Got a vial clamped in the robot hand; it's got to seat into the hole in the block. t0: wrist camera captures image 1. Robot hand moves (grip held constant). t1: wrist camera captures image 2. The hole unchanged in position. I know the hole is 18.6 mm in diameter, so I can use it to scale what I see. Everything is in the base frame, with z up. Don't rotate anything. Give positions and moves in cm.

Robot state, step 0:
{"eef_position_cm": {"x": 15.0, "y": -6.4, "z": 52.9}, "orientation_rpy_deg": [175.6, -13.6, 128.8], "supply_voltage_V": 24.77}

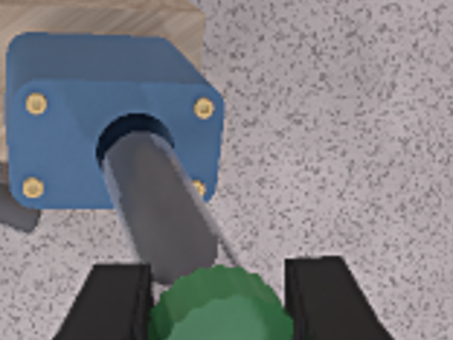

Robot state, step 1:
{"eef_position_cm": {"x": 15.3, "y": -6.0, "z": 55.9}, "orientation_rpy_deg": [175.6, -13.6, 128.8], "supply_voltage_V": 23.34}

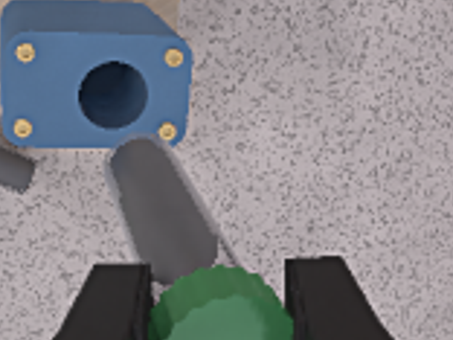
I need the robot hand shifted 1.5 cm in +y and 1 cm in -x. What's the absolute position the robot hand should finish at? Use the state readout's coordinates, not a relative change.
{"x": 14.3, "y": -4.5, "z": 55.9}
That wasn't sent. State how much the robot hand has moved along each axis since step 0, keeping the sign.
{"x": 0.3, "y": 0.4, "z": 3.0}
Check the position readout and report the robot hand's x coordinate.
15.3 cm
